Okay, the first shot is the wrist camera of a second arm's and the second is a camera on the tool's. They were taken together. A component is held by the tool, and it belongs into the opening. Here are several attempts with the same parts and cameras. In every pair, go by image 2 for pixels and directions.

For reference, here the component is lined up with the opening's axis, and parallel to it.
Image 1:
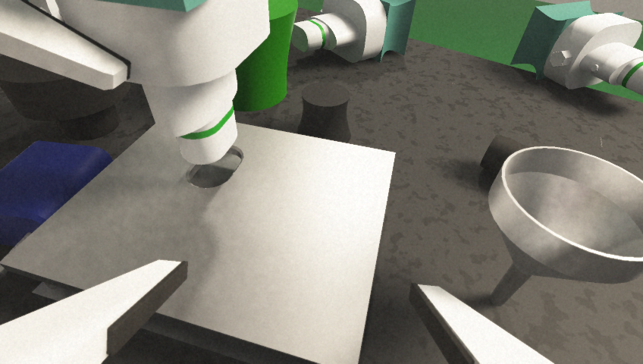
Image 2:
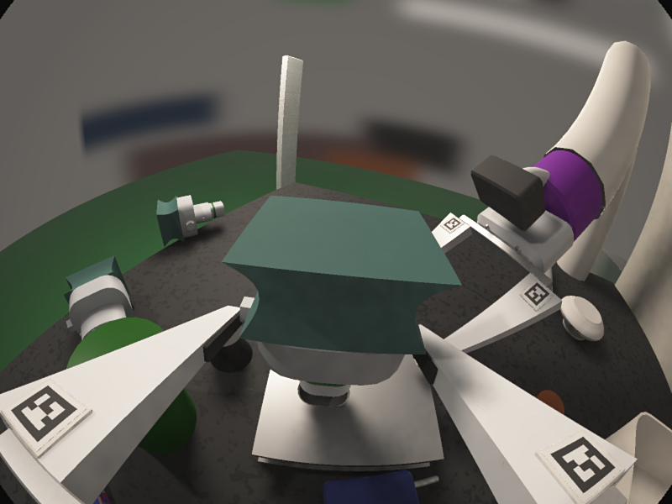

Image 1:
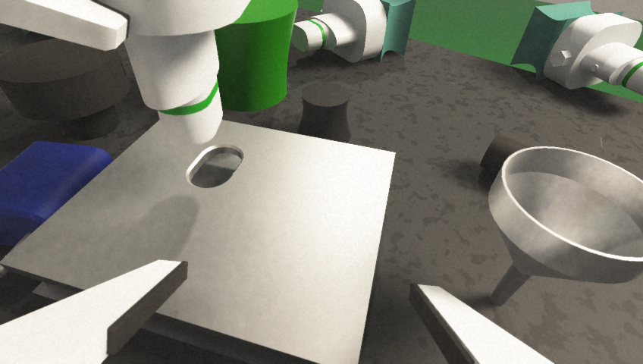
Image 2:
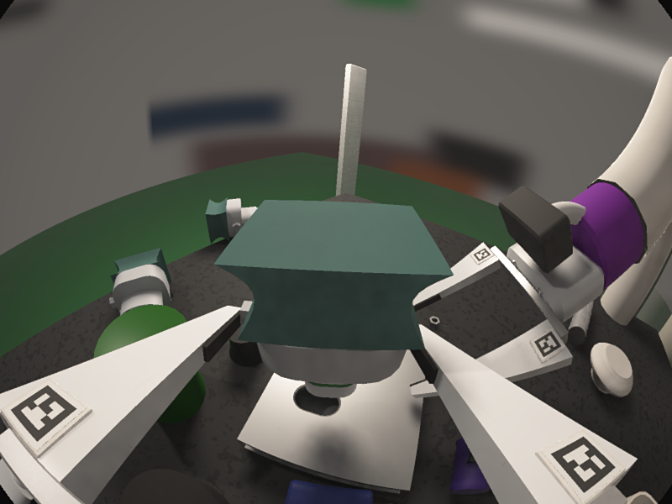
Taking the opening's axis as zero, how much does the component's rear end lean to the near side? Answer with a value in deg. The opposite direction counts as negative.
-1
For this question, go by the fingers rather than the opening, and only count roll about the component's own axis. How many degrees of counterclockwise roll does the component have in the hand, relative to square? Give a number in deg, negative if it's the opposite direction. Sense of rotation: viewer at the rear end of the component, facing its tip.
0
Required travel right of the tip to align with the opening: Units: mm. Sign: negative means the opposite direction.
-7
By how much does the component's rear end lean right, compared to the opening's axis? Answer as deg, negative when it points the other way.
-2
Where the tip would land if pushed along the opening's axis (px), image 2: [328, 402]
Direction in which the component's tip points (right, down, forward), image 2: [-0.03, 0.86, 0.51]
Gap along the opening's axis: 25 mm

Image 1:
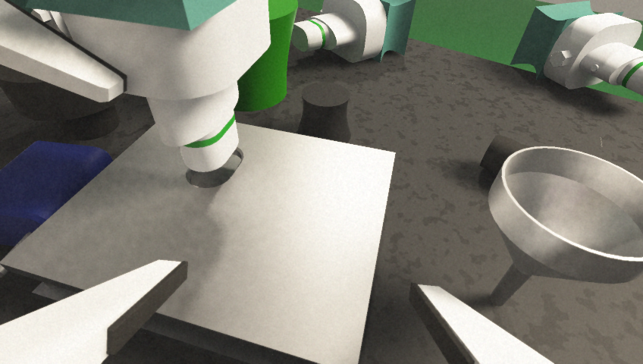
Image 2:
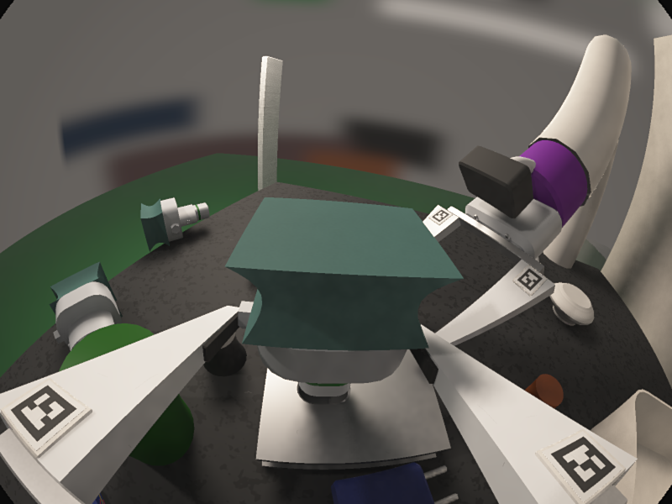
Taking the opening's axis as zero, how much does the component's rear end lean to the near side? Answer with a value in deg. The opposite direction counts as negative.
0
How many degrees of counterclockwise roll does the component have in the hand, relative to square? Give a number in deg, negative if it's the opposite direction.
4
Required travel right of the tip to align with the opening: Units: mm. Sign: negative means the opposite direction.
0
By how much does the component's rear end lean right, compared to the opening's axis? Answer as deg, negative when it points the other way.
0
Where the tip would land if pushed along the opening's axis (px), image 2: [323, 388]
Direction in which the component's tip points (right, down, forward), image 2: [-0.10, 0.85, 0.52]
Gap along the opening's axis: 7 mm

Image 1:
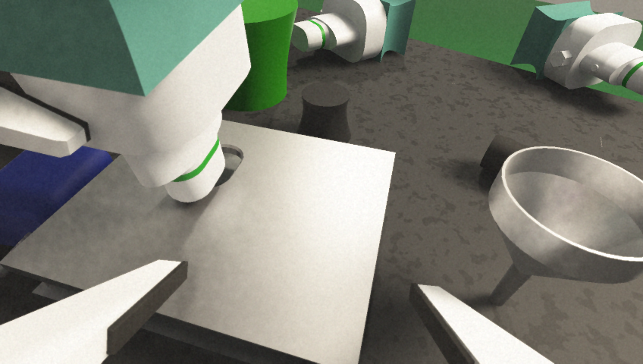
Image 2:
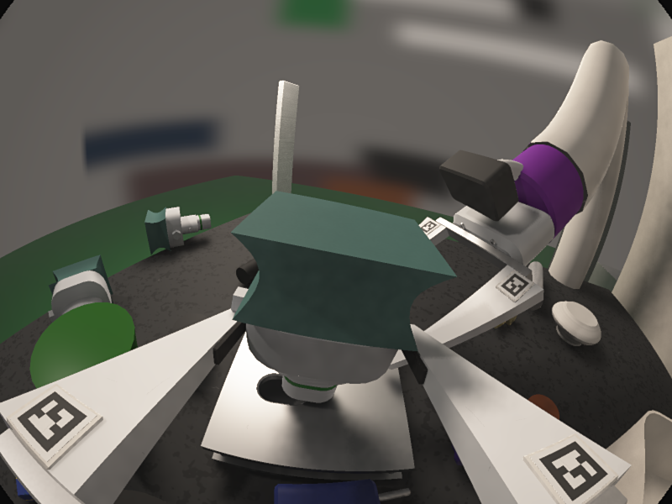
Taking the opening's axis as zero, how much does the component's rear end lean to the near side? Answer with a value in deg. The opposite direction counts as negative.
1
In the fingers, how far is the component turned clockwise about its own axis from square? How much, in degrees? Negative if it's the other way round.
0
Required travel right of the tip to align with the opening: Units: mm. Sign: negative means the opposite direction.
-13
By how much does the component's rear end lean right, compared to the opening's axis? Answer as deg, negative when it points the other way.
6
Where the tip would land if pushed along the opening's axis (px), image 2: [307, 392]
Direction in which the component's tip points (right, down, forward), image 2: [-0.20, 0.88, 0.43]
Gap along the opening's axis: 4 mm
